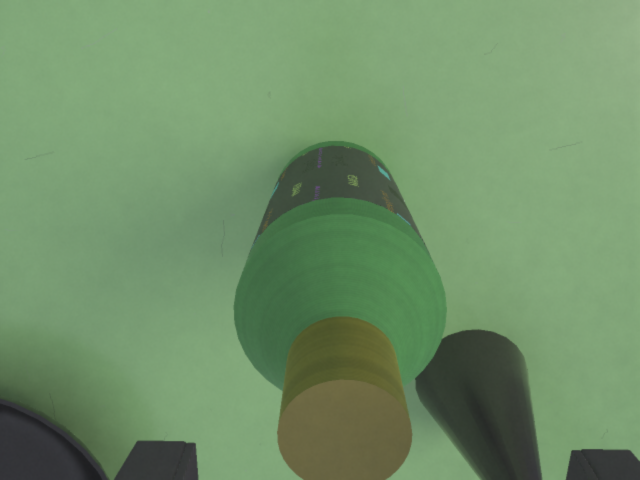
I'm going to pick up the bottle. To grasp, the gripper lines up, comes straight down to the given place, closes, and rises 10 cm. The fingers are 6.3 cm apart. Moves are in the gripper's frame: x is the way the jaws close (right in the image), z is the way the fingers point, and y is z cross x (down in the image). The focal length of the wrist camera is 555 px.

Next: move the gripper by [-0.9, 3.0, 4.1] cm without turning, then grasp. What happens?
The fingers miss it, and close on air.
